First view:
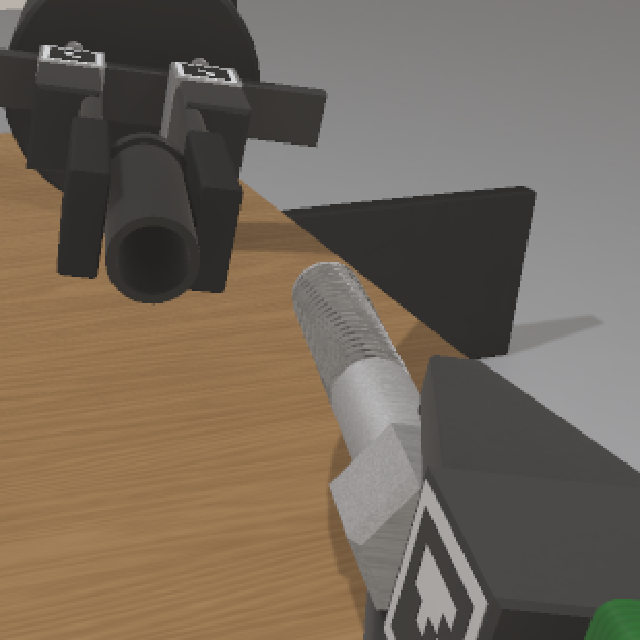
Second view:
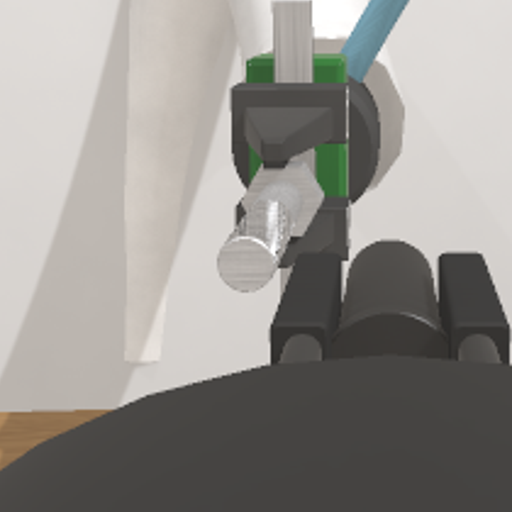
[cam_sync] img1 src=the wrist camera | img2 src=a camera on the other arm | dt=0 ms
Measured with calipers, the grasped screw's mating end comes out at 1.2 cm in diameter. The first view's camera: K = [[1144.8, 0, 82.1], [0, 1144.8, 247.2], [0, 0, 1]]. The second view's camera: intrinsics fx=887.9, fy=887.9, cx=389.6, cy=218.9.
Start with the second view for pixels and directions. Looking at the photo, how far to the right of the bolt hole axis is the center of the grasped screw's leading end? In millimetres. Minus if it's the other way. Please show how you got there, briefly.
Tip at [245, 265], bolt hole at [390, 281]
Gap along the axis ≈ 7.4 mm
Pushed straight in, it lands at [239, 276]
Its miss has a component of 146.4 px to the left
Scale that way ≈ 5.22 px/mm
Offset = 146.4 / 5.22 = 28.0 mm
Answer: -28.0

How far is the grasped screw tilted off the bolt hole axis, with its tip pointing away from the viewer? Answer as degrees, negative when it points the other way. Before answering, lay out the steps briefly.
Tip at [245, 265]
50 mm back along its center line: [276, 209]
If it were straight, that would be at [276, 209]
The difference has a component of 0.0 px toward the viewer
At about 3.81 px/mm, that's 0.0 / 3.81 = 0.0 mm
Its tail end leans asin(0.0 / 50) = 0° that way
Answer: 0
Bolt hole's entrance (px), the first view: [152, 260]
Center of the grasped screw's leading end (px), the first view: [325, 292]
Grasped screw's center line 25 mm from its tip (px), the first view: [357, 361]
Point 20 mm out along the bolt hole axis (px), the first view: [158, 309]
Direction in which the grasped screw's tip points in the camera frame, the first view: [0.01, -0.38, 0.93]
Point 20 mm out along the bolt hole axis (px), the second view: [390, 253]
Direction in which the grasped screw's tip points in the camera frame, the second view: [0.00, 0.23, -0.97]
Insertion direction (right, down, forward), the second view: [0.00, 0.23, -0.97]
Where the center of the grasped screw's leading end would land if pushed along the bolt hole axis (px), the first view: [317, 274]
